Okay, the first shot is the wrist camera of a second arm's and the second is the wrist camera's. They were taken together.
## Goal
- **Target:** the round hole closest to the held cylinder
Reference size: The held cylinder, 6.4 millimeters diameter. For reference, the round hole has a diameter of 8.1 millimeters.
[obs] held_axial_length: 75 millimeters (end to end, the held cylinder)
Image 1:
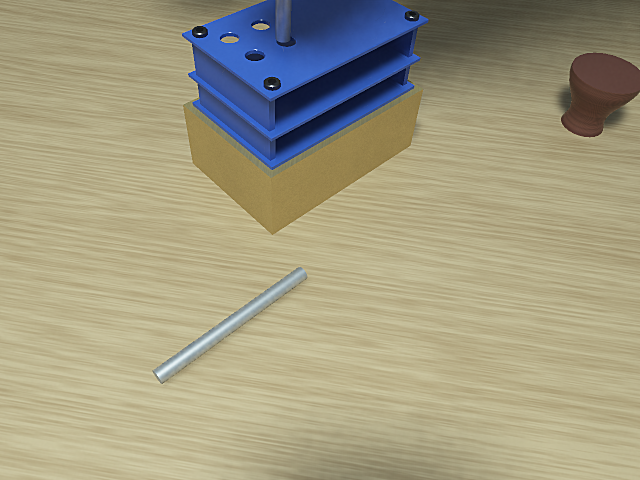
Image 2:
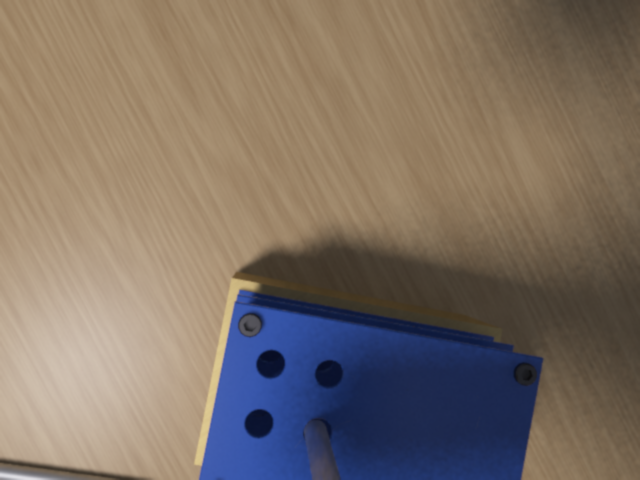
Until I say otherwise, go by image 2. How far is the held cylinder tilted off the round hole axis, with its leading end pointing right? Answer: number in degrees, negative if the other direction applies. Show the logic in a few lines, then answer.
Leading end at (315, 431)
20 mm back along its center line: (322, 461)
If it were straight, that would be at (323, 459)
The difference has a component of 1.7 px left
At about 4.1 px/mm, that's 1.7 / 4.1 = 0.4 mm
Its tail end leans asin(0.4 / 20) = 1° that way, so its leading end points right
So: 1
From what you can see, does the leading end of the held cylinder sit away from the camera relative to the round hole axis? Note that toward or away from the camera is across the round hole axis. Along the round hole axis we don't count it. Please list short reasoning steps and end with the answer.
Image 2: leading end at (315, 431), round hole at (318, 432)
Image 1: leading end at (283, 38), round hole at (286, 41)
Let g be the gap along the axis, d the offset away from image 2's camera, and s the offset to the right in image 2
s ≈ -0.6 mm
In image 2 it looks -0.7 mm out along the axis: 0.35 g + 0.94 d = -0.7
In image 1 it looks 1.1 mm out along the axis: 0.86 g - 0.19 d + 0.48 s = 1.1
Solving: g = 1.3 mm, d = -1.2 mm
So: no
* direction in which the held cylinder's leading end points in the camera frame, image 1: [-0.06, 0.62, 0.79]
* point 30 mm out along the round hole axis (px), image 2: (331, 478)
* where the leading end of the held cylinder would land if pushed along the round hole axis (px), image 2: (314, 429)
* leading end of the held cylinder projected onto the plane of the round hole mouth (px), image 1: (283, 41)
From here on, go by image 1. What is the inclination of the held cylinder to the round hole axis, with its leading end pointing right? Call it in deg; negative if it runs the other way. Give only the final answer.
-1
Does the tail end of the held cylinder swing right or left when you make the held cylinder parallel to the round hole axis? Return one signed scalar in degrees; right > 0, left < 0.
-1
